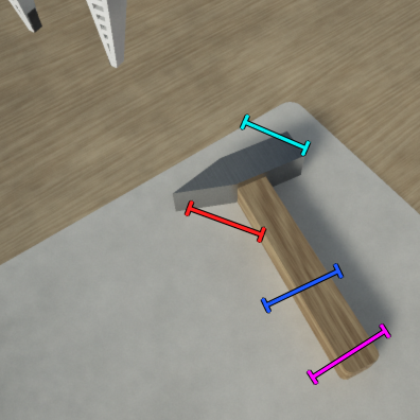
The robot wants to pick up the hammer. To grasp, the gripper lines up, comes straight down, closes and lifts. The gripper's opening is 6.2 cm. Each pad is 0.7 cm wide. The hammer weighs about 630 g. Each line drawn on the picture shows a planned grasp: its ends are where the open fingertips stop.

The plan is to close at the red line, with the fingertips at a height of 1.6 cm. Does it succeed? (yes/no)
no
